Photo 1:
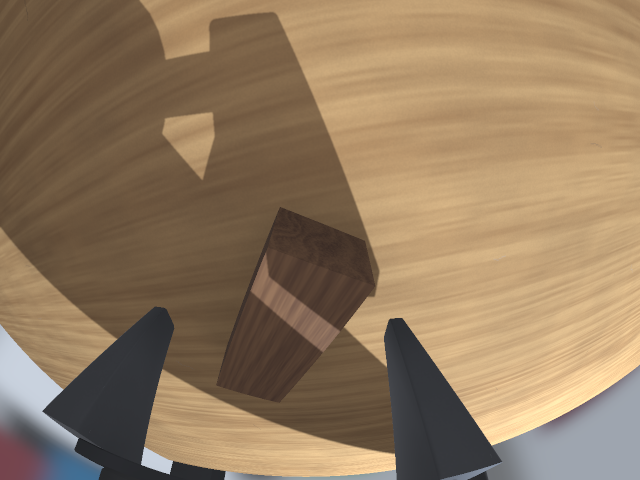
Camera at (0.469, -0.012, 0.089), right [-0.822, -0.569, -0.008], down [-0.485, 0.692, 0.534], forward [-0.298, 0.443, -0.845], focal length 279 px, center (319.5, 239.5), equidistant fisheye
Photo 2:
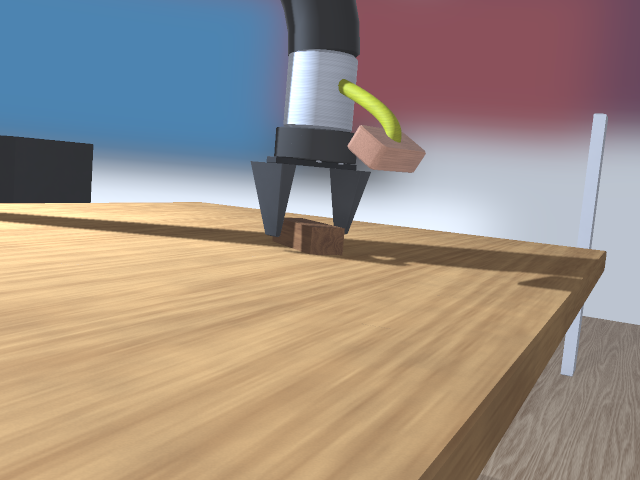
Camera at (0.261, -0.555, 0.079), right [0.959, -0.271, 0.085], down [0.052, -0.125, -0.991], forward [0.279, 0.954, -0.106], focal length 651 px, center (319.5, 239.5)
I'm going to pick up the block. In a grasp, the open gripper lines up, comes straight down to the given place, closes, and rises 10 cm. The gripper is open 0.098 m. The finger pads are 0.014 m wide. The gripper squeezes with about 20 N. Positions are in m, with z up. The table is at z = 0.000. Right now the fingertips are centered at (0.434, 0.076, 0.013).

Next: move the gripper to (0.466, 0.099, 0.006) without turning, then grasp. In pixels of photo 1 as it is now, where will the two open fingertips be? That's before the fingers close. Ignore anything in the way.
(117, 301) and (295, 318)

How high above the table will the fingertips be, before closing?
0.006 m

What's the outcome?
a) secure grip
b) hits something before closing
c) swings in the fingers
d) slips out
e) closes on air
b

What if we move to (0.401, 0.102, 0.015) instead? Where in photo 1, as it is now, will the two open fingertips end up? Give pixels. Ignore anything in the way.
(214, 370) and (396, 376)
